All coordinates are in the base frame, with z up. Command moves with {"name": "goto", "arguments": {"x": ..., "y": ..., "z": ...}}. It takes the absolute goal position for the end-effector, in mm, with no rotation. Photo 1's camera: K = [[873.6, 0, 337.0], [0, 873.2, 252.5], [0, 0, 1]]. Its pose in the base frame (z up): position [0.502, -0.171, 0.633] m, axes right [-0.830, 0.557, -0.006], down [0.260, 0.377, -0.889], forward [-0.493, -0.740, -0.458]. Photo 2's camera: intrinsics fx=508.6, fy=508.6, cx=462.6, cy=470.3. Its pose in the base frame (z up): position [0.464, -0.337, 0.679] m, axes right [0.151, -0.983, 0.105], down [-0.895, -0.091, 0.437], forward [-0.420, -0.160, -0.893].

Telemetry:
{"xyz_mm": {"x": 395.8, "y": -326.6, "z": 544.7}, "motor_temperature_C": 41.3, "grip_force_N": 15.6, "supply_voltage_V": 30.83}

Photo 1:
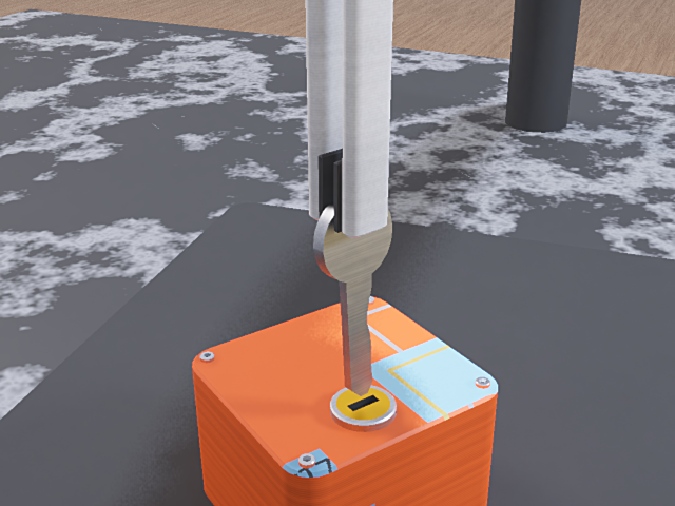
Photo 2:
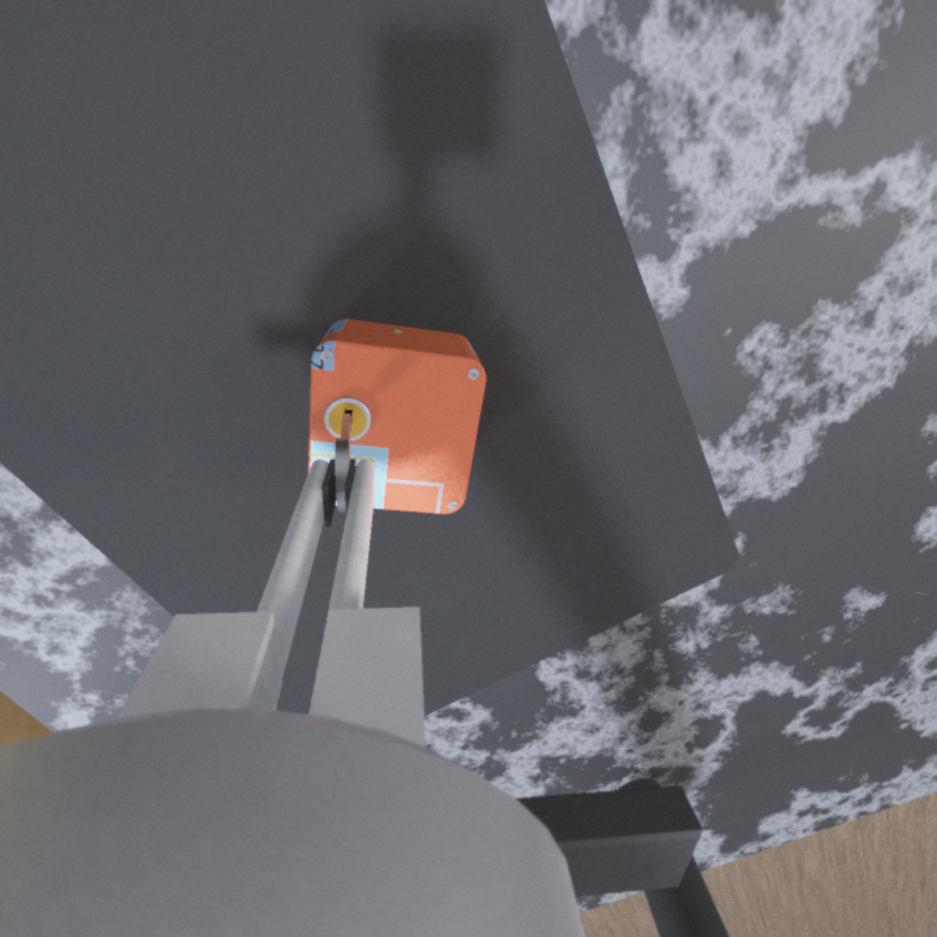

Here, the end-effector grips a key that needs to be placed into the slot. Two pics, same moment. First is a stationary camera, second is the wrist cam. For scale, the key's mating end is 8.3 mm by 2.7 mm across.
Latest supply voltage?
30.83 V
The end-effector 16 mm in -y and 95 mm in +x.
{"name": "goto", "arguments": {"x": 490.8, "y": -342.6, "z": 544.7}}
